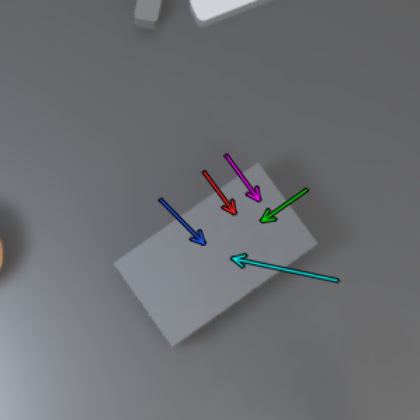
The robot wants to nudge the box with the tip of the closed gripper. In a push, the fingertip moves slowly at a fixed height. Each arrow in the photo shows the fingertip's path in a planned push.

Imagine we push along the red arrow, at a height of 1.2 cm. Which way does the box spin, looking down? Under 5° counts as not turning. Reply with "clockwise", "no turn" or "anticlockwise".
clockwise
